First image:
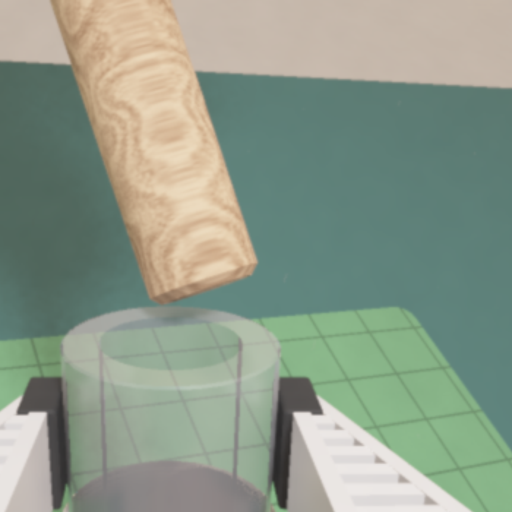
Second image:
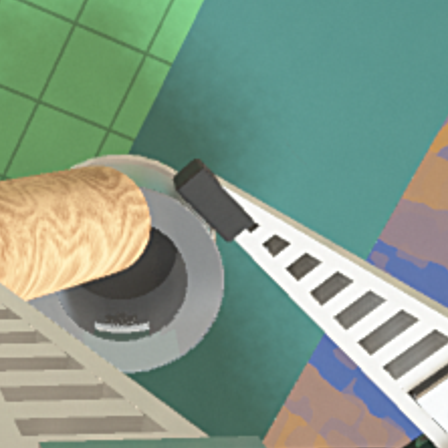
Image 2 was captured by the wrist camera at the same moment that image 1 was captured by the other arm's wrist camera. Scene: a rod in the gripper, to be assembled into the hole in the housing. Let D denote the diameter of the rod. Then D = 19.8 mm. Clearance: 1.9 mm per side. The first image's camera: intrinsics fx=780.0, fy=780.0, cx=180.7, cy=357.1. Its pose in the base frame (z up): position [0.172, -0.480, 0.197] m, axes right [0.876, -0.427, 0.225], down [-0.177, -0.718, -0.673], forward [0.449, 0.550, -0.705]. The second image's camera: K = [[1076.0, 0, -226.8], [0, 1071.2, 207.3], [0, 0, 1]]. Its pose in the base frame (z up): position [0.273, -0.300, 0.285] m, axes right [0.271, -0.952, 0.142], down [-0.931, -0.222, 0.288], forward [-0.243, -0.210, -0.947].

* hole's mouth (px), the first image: (170, 341)
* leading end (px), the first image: (206, 289)
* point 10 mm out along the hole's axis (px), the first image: (171, 283)
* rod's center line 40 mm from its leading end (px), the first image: (133, 70)
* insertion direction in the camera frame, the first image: [-0.01, 0.92, 0.39]
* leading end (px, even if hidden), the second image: (102, 218)
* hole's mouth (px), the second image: (120, 280)
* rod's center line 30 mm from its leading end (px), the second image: (10, 241)
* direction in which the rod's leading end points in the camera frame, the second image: [0.71, -0.11, 0.70]
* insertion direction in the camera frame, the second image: [0.30, -0.16, 0.94]
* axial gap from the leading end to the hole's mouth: 5 mm
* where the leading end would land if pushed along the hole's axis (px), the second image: (102, 214)
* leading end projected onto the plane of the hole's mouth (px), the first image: (205, 318)
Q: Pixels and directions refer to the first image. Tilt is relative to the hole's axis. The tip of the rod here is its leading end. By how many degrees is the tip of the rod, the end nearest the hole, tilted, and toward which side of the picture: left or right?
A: 19° to the right
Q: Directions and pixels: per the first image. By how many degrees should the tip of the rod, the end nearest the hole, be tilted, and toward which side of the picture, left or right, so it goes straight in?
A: 19° to the left
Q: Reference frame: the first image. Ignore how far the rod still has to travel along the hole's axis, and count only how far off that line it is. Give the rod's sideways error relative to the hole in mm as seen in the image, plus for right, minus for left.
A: +6 mm
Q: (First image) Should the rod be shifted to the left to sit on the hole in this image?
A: Yes
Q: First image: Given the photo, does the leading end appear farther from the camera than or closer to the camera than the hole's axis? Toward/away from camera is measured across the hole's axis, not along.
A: farther
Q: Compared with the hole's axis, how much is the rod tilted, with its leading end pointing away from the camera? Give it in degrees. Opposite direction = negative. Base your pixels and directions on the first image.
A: -20
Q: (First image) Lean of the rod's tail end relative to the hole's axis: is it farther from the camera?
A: yes
